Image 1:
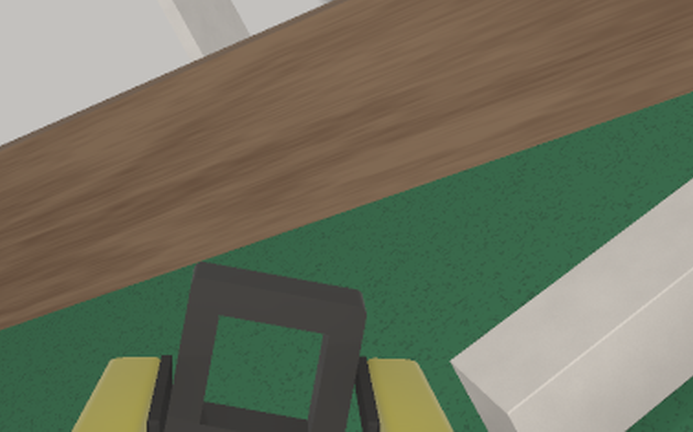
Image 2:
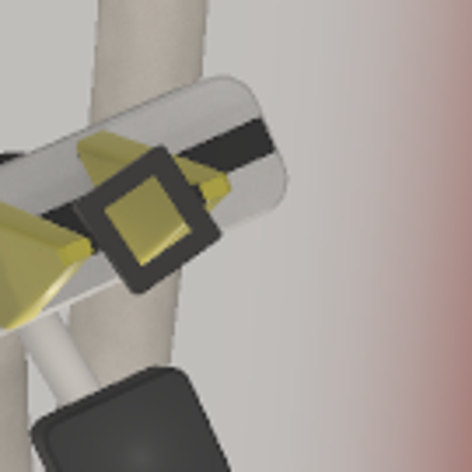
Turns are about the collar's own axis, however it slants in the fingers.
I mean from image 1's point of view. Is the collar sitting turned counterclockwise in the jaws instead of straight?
no
